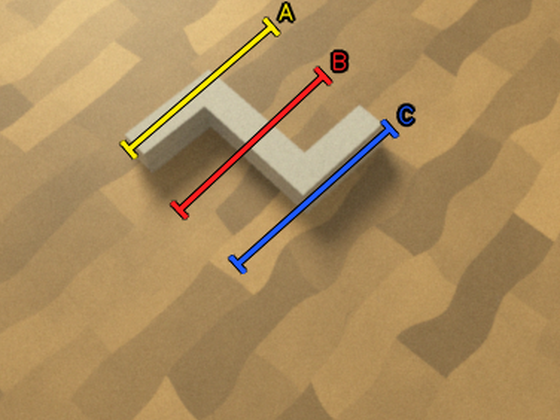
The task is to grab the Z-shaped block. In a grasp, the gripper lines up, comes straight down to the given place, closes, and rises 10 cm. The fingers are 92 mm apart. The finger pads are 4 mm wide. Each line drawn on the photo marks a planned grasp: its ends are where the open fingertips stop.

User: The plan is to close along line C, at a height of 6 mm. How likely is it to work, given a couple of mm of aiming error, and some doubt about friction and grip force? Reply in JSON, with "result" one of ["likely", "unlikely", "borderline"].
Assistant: {"result": "unlikely"}
